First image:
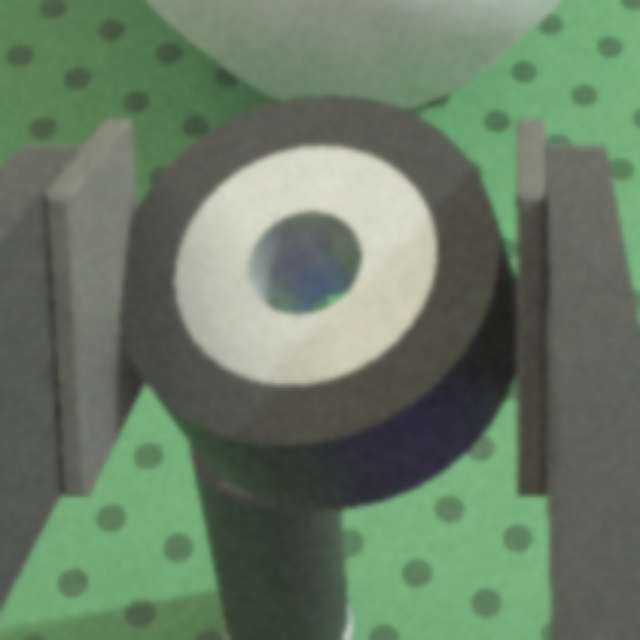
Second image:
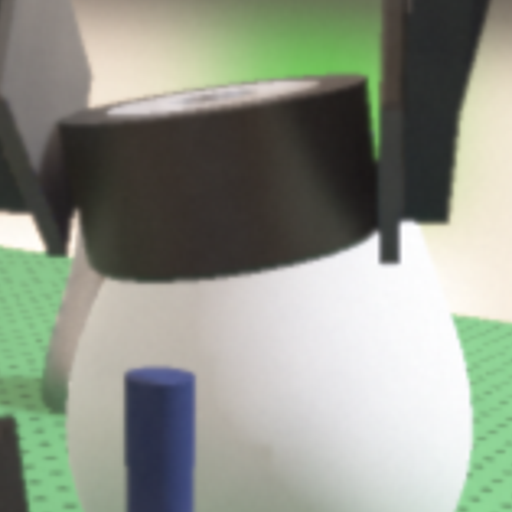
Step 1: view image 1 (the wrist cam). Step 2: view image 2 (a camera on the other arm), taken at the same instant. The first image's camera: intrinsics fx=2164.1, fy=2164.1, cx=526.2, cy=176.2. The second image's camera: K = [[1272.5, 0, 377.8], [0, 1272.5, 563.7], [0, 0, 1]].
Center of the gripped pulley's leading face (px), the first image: (345, 341)
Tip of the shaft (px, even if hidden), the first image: (248, 329)
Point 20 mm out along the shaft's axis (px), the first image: (232, 214)
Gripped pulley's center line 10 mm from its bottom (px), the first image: (318, 288)
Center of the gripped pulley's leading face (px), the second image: (238, 247)
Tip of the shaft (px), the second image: (159, 375)
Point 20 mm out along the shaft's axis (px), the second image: (159, 195)
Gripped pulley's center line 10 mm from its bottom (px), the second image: (221, 145)
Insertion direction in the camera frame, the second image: [-0.06, 0.92, 0.38]
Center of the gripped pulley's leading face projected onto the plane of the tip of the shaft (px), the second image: (234, 404)
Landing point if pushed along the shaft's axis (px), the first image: (350, 429)

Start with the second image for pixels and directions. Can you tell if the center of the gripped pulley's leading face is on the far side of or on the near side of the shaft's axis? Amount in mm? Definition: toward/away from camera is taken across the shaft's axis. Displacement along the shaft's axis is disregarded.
11.4 mm to the near side

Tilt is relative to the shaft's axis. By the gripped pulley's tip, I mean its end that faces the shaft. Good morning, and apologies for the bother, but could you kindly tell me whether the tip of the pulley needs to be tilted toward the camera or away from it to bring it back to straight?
Toward

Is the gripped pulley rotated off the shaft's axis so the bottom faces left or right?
Right

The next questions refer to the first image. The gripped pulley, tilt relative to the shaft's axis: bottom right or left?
Right

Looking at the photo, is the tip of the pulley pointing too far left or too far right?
It's pointing too far right.
